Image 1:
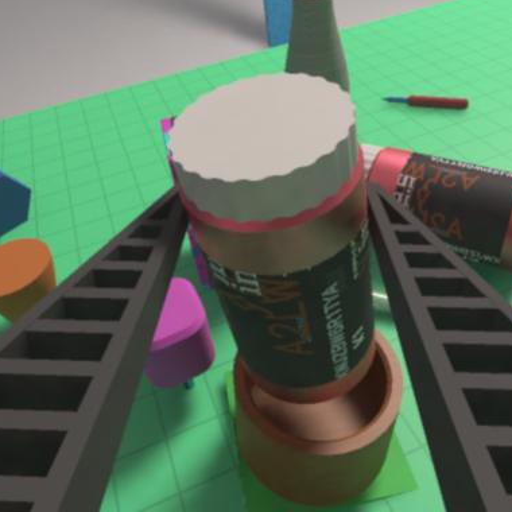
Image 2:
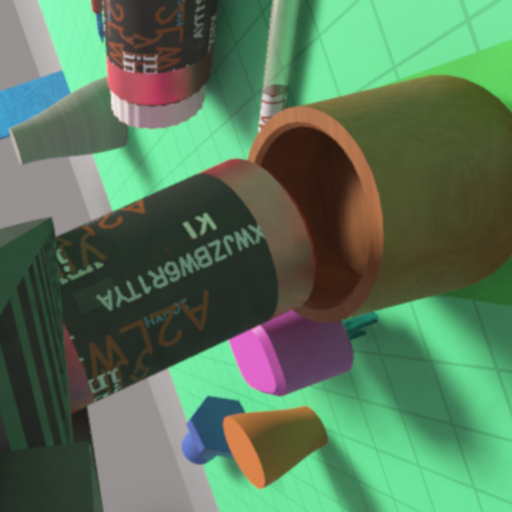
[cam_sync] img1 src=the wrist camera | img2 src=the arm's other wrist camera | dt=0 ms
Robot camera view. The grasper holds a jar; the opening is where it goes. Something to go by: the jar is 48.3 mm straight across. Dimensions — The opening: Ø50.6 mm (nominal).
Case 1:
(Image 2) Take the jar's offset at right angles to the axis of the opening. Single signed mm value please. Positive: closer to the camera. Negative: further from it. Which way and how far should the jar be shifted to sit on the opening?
6.5

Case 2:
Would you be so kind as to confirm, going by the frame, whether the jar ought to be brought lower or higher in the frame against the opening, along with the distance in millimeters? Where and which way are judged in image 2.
Higher, 1.3 mm

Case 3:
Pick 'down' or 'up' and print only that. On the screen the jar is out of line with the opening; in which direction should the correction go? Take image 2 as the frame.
up

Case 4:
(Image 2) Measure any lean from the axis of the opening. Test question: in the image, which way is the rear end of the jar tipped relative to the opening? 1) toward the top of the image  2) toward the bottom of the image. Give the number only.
2

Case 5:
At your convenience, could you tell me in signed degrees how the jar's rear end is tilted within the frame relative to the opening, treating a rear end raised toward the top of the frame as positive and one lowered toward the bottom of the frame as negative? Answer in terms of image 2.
-10.1°
